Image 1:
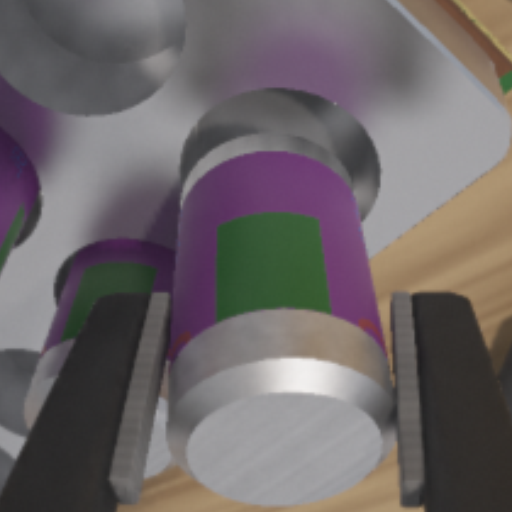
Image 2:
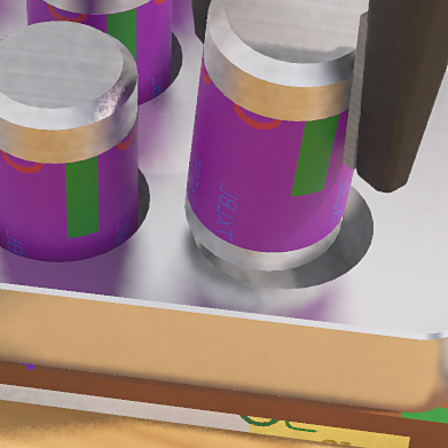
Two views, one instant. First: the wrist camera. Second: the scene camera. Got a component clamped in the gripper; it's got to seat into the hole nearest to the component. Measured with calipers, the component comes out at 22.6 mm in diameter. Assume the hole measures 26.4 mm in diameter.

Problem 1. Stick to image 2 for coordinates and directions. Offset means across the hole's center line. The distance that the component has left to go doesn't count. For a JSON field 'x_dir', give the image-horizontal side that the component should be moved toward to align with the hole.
right
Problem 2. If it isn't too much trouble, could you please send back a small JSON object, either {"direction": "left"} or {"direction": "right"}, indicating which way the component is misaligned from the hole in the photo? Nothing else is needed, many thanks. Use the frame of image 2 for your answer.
{"direction": "left"}
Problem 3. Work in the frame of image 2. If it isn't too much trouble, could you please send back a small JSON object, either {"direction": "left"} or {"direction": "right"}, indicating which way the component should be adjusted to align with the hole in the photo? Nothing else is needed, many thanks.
{"direction": "right"}
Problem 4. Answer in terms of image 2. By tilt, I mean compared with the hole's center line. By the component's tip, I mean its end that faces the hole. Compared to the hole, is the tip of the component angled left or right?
Left.
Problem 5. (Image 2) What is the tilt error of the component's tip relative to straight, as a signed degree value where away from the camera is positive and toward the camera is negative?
+4.9°
